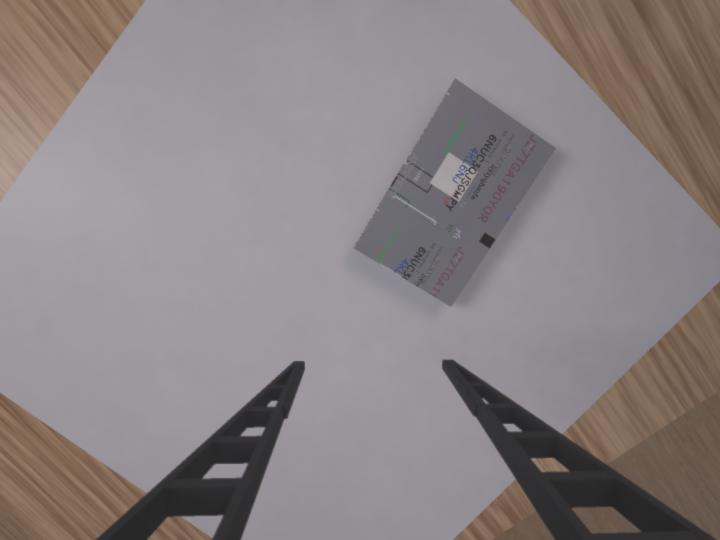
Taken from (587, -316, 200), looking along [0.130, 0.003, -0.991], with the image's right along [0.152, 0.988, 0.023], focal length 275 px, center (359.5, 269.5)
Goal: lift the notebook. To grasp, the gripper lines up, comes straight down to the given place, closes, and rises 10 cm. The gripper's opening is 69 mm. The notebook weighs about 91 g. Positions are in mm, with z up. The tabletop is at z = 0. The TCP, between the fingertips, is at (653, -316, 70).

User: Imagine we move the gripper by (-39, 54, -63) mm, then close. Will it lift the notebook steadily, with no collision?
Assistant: No.

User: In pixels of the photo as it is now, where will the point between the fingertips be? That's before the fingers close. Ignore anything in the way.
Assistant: (433, 260)

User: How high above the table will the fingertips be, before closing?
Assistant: 6 mm

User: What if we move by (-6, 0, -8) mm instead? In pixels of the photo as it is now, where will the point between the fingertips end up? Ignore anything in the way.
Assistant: (370, 346)

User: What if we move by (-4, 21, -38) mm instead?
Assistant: (400, 326)

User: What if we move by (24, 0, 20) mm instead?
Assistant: (385, 437)

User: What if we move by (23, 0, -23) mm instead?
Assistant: (376, 383)

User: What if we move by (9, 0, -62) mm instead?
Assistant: (369, 335)

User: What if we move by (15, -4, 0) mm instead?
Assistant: (370, 392)

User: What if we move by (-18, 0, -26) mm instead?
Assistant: (366, 314)
